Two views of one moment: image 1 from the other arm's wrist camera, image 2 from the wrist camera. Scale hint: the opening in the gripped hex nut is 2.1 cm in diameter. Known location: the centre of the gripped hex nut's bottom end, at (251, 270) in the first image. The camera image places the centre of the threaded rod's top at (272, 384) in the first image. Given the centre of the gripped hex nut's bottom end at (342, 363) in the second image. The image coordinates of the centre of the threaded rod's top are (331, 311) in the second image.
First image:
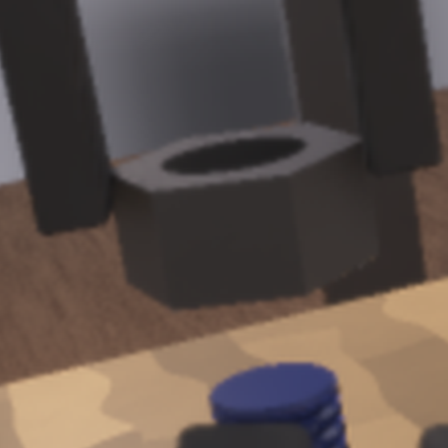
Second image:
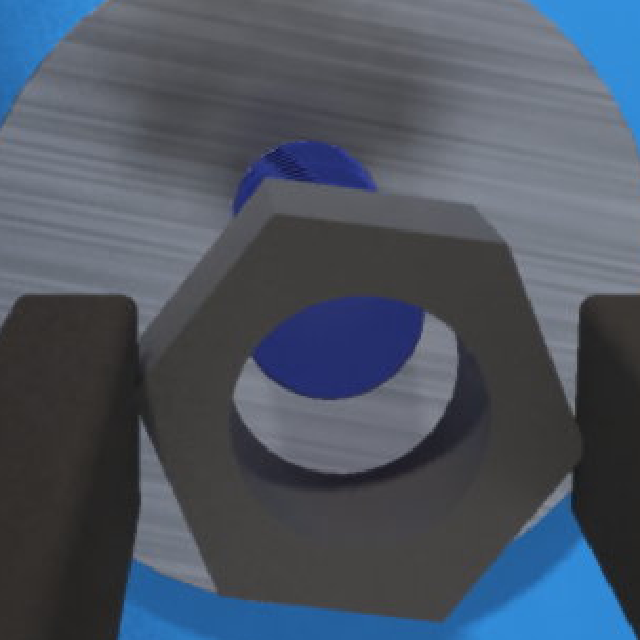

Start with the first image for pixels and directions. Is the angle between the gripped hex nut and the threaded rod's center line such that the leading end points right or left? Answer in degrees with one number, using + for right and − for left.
-1
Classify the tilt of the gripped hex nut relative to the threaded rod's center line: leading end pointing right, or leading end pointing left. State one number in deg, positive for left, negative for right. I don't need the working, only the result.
1
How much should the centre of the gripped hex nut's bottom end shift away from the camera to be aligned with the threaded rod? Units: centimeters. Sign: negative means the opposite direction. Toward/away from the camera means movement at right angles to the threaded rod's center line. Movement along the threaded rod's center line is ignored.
0.01
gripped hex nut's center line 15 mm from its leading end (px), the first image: (235, 168)
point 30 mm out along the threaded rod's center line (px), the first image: (239, 188)
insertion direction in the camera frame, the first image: [0.16, 0.94, 0.31]
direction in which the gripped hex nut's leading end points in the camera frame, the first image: [0.15, 0.94, 0.30]
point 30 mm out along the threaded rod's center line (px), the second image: (355, 405)
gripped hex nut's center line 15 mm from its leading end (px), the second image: (358, 415)
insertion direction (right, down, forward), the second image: [-0.01, -0.19, 0.98]
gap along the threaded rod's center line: 1.78 cm
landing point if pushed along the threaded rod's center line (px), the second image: (329, 311)
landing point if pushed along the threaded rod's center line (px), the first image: (271, 385)
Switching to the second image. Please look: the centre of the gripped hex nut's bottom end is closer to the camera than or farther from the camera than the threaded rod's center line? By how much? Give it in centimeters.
0.00 cm
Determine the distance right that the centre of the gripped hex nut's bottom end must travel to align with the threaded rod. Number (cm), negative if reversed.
0.02
